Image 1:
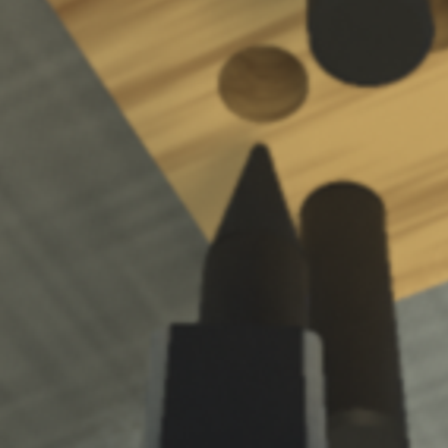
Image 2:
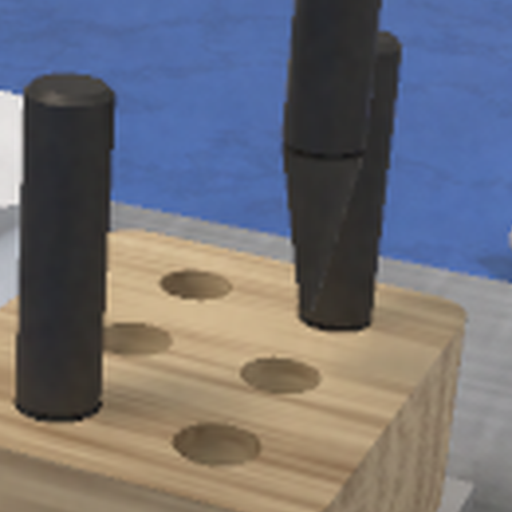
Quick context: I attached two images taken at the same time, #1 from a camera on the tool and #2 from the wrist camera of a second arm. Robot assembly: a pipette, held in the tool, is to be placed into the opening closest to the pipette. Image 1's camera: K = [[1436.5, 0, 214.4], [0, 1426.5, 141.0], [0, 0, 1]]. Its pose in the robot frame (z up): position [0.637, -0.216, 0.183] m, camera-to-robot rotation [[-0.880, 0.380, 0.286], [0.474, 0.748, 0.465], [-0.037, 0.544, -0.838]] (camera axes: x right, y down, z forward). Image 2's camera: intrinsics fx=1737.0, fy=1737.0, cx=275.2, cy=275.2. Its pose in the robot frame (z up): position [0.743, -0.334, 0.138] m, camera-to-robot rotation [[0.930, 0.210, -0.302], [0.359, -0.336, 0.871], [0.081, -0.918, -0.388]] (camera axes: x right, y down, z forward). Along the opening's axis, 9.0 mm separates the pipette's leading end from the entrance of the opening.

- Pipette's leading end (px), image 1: (260, 150)
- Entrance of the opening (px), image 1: (263, 84)
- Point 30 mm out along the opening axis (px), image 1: (260, 236)
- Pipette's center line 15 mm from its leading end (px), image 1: (257, 227)
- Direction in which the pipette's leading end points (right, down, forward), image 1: [0.05, -0.54, 0.84]
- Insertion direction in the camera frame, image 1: [0.04, -0.54, 0.84]
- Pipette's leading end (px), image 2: (306, 308)
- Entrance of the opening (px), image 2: (280, 375)
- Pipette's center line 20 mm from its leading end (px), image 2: (321, 164)
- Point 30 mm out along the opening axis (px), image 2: (300, 160)
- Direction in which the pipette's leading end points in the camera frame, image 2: [-0.08, 0.91, 0.40]
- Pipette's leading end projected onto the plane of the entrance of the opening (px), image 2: (300, 370)
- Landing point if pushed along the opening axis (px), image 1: (261, 108)
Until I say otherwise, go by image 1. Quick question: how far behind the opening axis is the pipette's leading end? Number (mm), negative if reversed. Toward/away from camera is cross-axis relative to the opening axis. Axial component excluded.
3.3
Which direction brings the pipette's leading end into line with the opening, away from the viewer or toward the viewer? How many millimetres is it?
Toward, 3.3 mm
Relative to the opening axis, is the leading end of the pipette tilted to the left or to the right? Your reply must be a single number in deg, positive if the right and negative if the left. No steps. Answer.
1
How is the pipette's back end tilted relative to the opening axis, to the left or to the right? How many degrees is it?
Left, 1°
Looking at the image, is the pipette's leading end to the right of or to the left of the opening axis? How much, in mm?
Left, 0.3 mm
